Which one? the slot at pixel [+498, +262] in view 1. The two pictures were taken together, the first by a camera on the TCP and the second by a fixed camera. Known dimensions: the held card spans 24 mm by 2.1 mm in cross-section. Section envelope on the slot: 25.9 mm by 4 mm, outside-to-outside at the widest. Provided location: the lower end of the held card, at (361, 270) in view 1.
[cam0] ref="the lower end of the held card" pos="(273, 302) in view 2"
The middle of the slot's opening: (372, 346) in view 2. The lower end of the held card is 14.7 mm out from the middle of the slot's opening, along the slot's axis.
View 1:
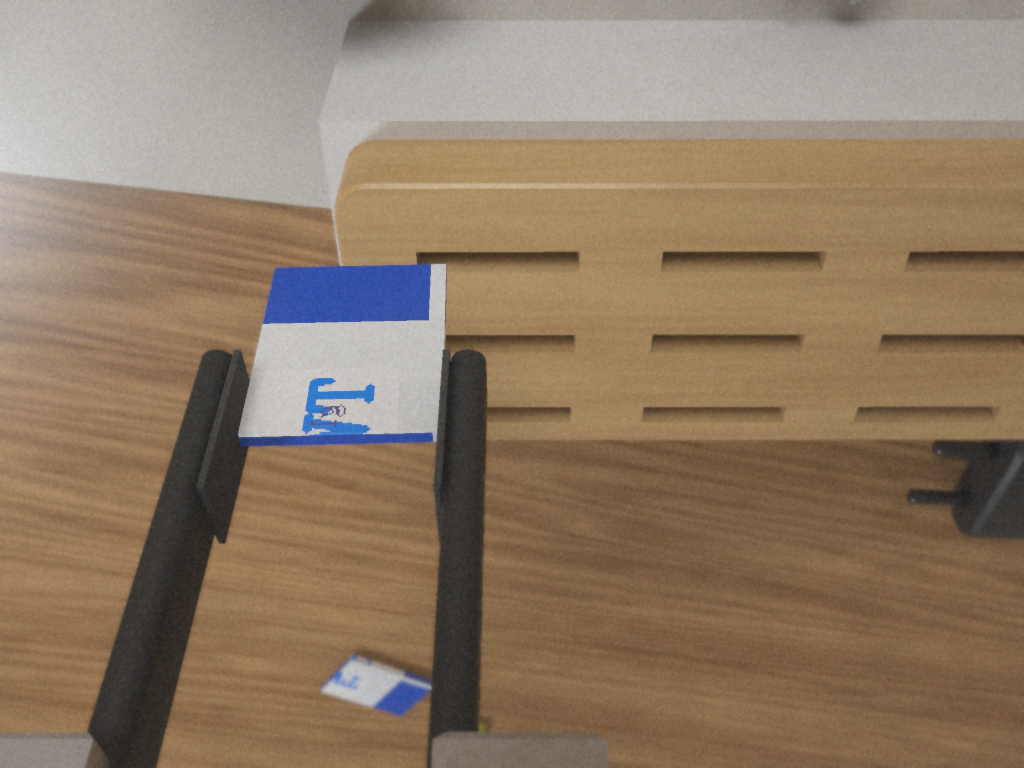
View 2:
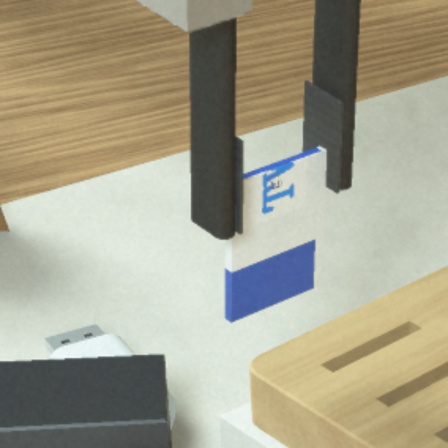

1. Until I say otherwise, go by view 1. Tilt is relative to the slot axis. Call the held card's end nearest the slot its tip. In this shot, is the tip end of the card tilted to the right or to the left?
It's tilted to the left.
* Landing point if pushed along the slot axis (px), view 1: (372, 213)
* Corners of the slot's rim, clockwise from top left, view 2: (320, 364), (409, 320), (422, 328), (332, 372)
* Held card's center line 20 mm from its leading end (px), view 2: (275, 217)
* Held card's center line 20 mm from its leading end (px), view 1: (349, 369)
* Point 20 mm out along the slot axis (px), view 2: (372, 265)
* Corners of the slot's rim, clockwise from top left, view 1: (415, 251), (580, 251), (578, 272), (417, 272)
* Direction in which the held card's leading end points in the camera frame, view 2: [-0.12, 0.80, 0.59]
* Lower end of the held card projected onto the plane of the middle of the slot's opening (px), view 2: (275, 361)
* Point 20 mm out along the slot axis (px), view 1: (496, 343)

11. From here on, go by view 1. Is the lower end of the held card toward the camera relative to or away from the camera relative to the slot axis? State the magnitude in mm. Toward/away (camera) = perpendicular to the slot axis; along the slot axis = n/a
Toward, 6.3 mm

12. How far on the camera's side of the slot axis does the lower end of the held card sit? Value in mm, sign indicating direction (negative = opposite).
6.3

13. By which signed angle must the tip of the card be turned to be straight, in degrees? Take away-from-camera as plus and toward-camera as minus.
+2°

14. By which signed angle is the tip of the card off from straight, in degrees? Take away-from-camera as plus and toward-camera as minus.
-2°

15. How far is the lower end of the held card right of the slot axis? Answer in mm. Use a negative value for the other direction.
-20.1

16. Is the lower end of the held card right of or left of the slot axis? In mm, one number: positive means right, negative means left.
-20.1
